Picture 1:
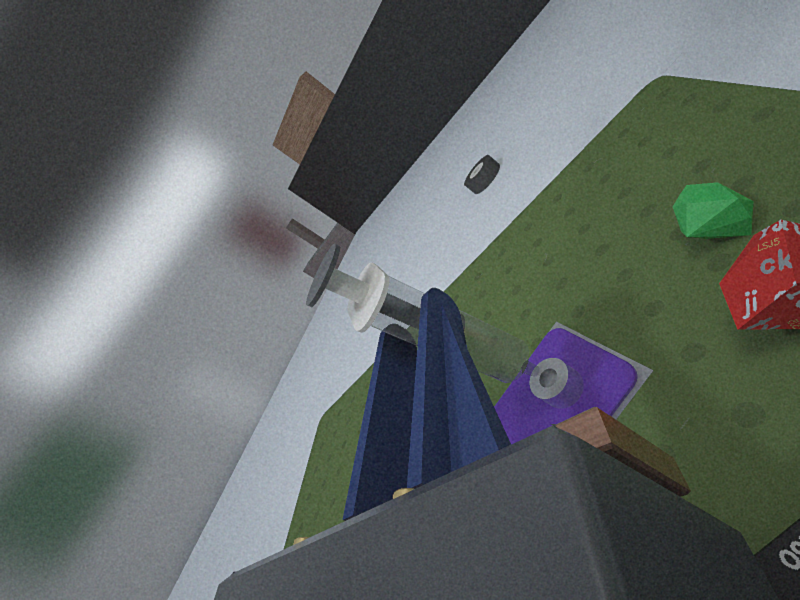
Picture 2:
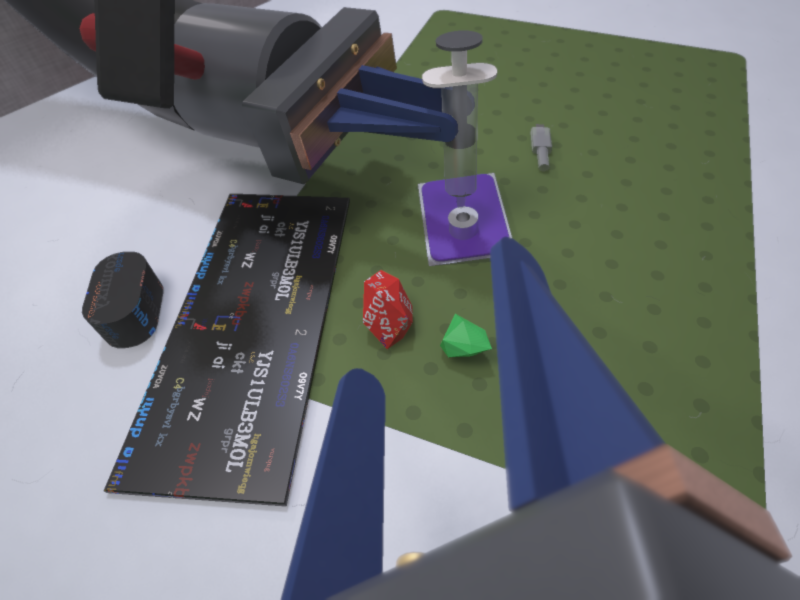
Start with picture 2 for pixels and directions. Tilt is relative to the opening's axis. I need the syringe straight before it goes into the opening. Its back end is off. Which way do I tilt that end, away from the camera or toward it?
Toward the camera.
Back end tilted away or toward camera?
away
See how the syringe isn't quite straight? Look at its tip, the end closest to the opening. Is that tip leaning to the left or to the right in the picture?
Left
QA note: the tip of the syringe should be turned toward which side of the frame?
Right
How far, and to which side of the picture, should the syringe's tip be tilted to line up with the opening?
2° to the right
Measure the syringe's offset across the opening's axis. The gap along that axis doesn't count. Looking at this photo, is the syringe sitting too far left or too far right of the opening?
It's sitting too far left.
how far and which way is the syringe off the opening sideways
1 mm left
